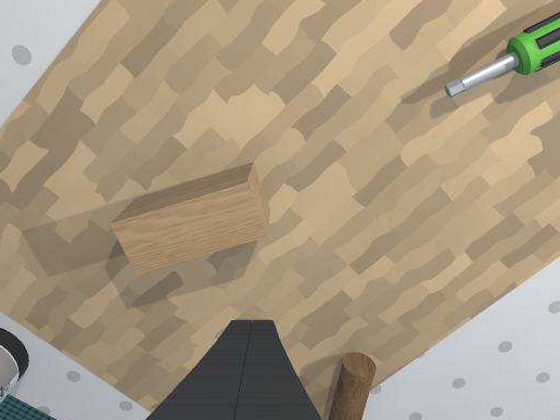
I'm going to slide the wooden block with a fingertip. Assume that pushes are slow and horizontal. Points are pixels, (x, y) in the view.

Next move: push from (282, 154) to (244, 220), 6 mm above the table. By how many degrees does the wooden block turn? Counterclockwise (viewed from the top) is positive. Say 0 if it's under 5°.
-30

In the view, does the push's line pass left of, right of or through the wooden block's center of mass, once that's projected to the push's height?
Right of it

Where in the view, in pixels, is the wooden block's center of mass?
(196, 216)

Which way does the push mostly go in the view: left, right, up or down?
down
